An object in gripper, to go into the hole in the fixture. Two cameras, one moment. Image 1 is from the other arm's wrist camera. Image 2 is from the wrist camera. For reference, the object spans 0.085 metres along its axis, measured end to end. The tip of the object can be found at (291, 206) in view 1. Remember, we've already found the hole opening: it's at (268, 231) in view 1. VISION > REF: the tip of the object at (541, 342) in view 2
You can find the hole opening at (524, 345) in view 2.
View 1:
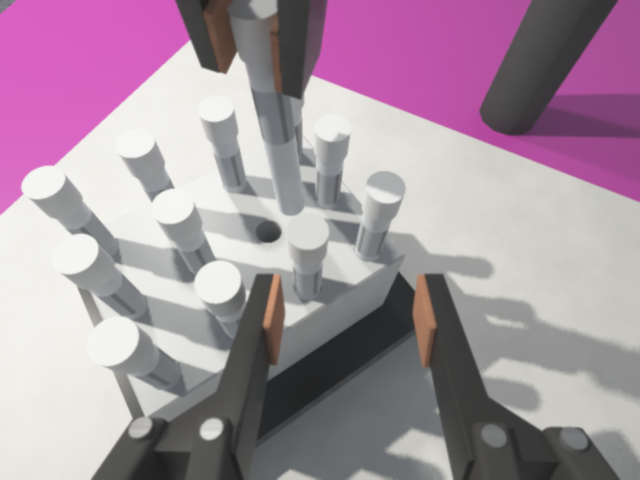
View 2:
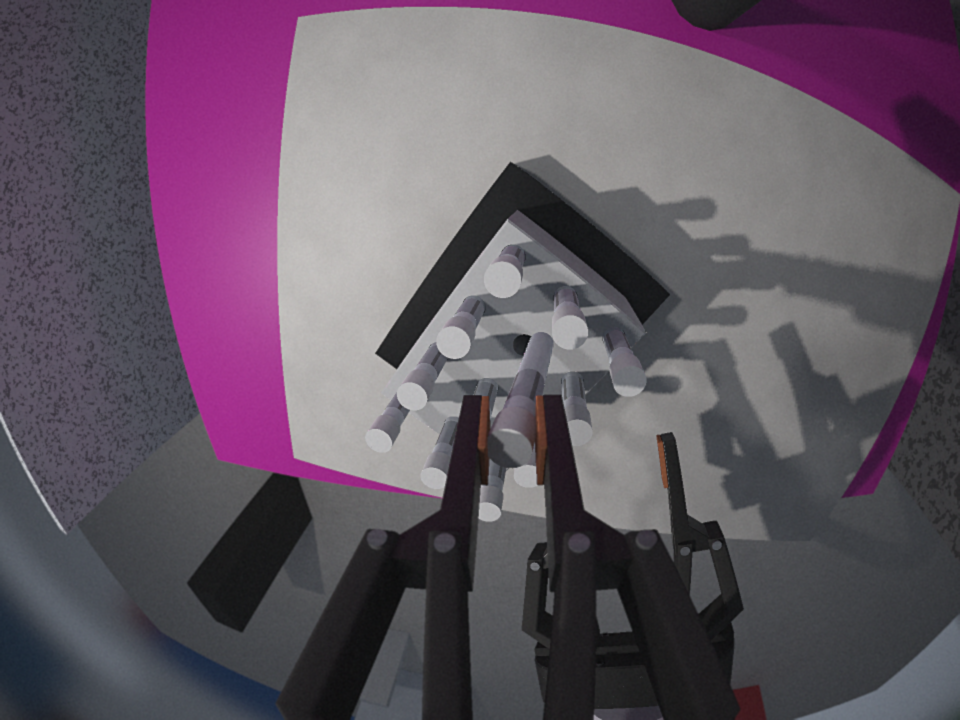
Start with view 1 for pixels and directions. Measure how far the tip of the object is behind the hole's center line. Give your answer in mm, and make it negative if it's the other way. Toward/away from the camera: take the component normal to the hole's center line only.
2.8
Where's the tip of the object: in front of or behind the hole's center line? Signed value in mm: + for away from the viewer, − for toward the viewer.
2.8
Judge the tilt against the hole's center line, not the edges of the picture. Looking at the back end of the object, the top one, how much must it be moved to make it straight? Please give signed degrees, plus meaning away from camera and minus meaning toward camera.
-3.2°
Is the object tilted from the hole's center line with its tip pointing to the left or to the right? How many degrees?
4.0 deg right
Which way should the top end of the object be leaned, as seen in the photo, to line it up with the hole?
Right
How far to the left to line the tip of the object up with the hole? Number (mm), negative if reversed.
11.1
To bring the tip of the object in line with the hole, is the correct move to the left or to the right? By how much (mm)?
11.1 mm left
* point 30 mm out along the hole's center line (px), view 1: (262, 193)
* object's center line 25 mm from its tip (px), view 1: (284, 167)
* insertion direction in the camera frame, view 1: [-0.03, 0.48, 0.88]
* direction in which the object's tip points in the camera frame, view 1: [0.05, 0.52, 0.85]
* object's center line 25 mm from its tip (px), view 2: (535, 364)
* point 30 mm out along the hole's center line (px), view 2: (520, 371)
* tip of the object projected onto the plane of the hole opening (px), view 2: (542, 331)
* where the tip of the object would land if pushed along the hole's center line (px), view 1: (292, 223)
